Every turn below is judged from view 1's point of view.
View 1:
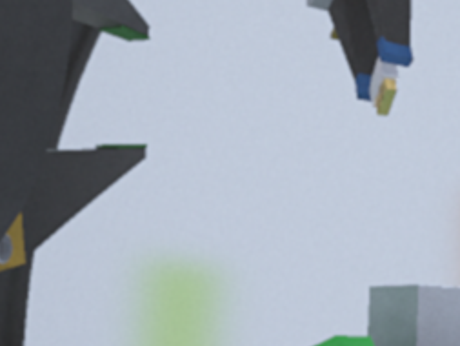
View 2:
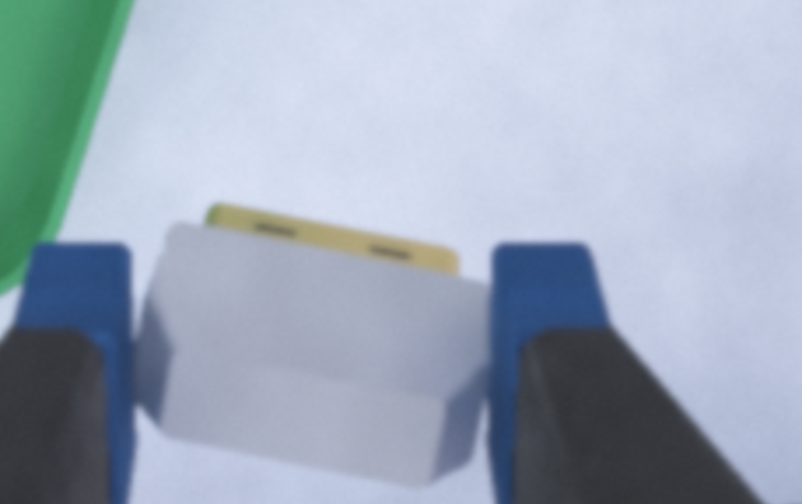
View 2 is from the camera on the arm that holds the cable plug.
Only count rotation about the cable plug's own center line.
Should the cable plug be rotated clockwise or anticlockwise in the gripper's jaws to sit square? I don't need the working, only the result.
Clockwise
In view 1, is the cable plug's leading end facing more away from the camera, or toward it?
Toward
